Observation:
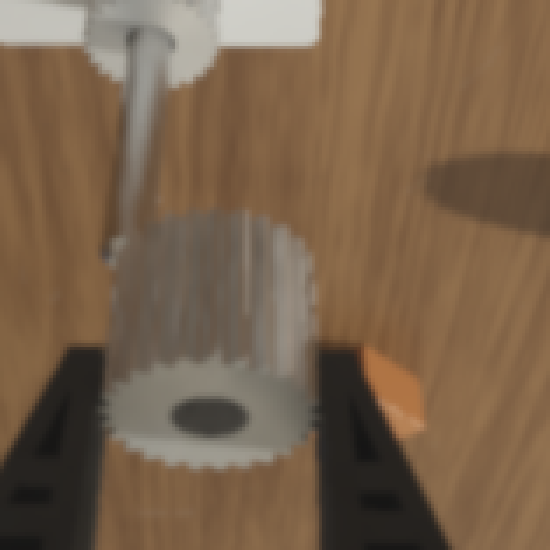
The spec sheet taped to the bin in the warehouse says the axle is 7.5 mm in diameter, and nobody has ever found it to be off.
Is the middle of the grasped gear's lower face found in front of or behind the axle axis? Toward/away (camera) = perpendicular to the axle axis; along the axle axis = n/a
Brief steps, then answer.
Leading end at x=214, y=267, axle at x=125, y=262
Gap along the axis ≈ 10.7 mm
Pushed straight on, it lands at x=217, y=192
Its miss has a component of 75.4 px toward the viewer
Scale that way ≈ 4.62 px/mm
Offset = 75.4 / 4.62 = 16.3 mm
=> in front

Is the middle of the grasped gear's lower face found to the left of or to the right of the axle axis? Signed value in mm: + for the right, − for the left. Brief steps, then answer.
Leading end at x=214, y=267, axle at x=125, y=262
Gap along the axis ≈ 10.7 mm
Pushed straight on, it lands at x=217, y=192
Its miss has a component of 85.8 px to the right
Scale that way ≈ 7.56 px/mm
Offset = 85.8 / 7.56 = 11.3 mm
=> 11.3

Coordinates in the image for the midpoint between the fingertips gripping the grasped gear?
x=211, y=374

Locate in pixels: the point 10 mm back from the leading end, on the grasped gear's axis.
x=212, y=348

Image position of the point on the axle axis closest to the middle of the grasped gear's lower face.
x=117, y=337

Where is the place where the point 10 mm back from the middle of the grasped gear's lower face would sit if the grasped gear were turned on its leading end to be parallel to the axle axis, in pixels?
x=212, y=348
